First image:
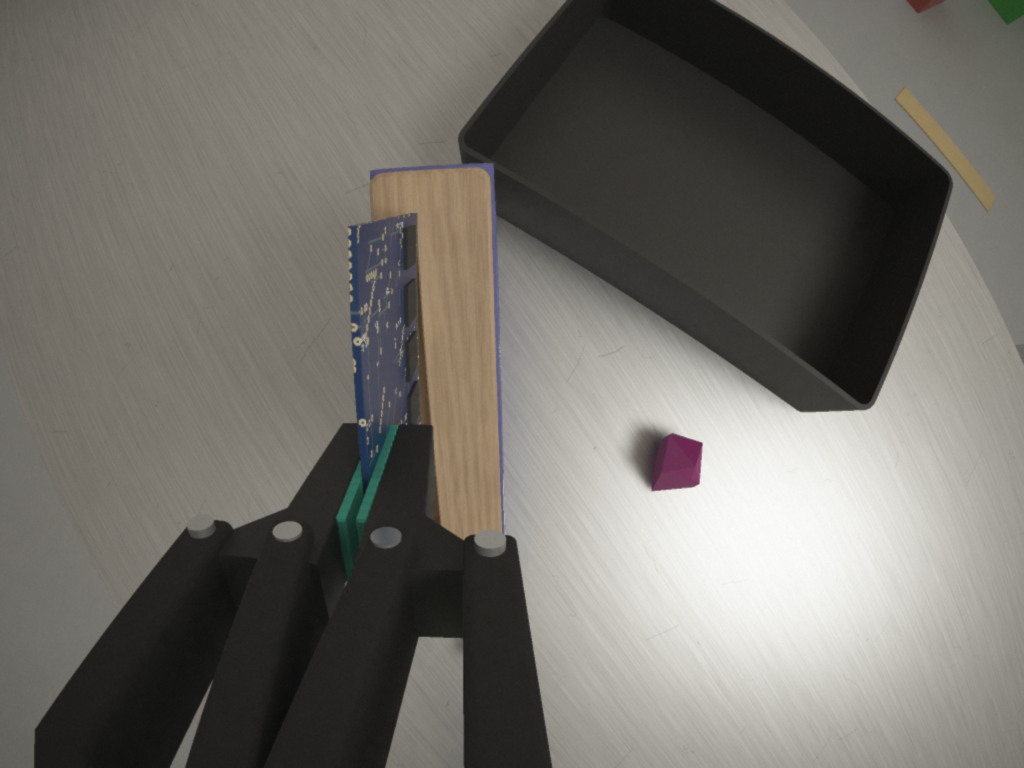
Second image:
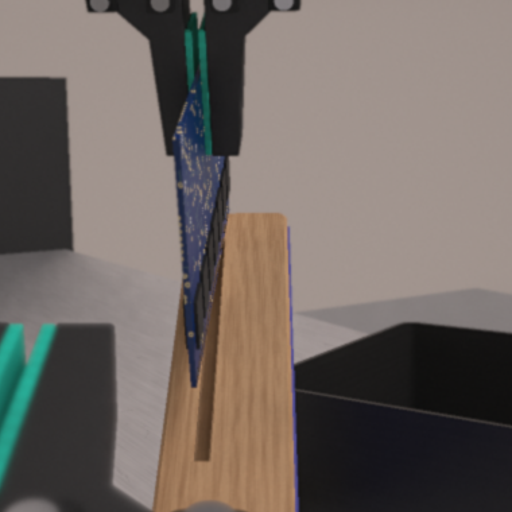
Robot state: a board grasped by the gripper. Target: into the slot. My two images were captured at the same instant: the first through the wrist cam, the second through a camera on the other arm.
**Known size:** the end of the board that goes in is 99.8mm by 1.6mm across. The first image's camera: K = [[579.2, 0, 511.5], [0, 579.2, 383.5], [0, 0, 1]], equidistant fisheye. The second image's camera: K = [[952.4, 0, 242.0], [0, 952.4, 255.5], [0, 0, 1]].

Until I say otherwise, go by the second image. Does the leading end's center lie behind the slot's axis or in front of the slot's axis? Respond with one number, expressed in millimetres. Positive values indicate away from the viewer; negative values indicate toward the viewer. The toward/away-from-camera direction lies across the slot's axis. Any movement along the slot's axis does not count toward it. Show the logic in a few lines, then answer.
The second image: leading end at (213, 286), slot at (211, 334)
The first image: leading end at (417, 386), slot at (421, 397)
Let g be the gap along the axis, d the offset away from the second image's camera, and s the offset to the right in the second image
s ≈ 1.5 mm
In the second image it looks 14.3 mm out along the axis: 0.78 g + 0.63 d = 14.3
In the first image it looks -2.7 mm out along the axis: 0.43 g - 0.82 d - 0.37 s = -2.7
Solving: g = 11.4 mm, d = 8.6 mm
Answer: 8.6
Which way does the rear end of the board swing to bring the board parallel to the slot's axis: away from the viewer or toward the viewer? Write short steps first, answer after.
If it were straight, the board would be seen about 54° from end-on
It's seen about 59° from end-on
Its rear end leans 59 - 54 = 5° away from the viewer, so its leading end points toward the viewer
Answer: toward
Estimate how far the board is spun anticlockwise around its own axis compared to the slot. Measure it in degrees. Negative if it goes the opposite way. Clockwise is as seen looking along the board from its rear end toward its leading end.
-3
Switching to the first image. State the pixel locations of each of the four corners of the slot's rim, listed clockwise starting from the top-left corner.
(402, 237), (416, 236), (440, 525), (429, 525)
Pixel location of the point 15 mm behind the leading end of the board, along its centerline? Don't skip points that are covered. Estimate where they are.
(409, 404)
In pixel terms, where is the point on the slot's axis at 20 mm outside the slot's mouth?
(413, 426)
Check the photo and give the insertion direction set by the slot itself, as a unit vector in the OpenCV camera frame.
[-0.02, -0.39, 0.92]
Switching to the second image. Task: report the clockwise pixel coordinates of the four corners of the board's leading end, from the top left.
(224, 214), (228, 214), (198, 382), (191, 381)
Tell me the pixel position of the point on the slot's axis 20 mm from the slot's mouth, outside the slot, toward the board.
(207, 280)
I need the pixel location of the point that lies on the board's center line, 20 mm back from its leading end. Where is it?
(209, 227)
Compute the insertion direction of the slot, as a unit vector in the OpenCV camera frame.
[0.03, 0.82, 0.56]
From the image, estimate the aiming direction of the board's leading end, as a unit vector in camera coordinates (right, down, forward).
[0.03, 0.87, 0.49]
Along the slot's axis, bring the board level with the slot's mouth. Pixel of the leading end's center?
(214, 316)
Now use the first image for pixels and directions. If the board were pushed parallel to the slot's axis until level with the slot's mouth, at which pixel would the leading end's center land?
(421, 371)
